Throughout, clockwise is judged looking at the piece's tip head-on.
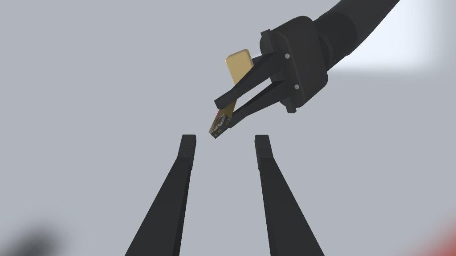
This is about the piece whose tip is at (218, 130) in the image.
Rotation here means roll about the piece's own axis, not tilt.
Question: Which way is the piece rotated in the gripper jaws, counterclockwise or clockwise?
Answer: counterclockwise
